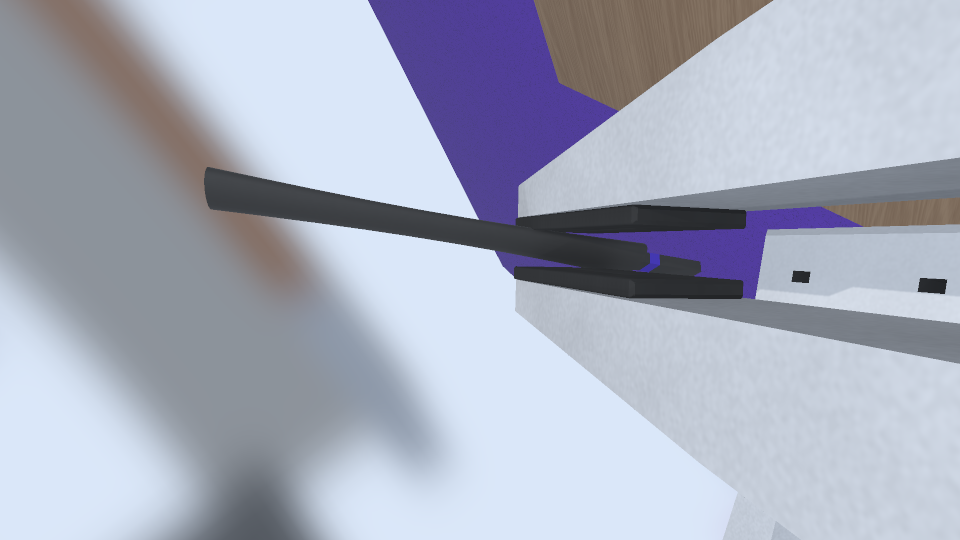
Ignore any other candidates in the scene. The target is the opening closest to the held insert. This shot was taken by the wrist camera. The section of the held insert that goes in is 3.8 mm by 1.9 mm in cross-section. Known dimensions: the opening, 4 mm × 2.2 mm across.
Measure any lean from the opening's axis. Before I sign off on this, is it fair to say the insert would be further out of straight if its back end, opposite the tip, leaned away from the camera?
Yes
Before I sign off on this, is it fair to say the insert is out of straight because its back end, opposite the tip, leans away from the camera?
Yes
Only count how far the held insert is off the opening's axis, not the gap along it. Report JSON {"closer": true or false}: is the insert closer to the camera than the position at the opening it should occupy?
{"closer": false}
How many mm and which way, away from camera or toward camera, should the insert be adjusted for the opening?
2.3 mm toward the camera.
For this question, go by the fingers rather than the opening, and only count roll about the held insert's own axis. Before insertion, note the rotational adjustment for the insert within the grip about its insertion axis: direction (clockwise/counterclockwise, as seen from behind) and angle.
Clockwise, 22°
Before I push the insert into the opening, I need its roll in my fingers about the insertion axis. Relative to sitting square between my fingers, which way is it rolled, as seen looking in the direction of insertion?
Counterclockwise
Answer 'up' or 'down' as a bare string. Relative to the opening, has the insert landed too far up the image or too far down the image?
down
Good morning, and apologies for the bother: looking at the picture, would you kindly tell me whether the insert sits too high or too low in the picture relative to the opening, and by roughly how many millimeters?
Too low, by 2.6 mm
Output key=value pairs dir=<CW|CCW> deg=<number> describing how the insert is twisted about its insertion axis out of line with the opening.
dir=CCW deg=22
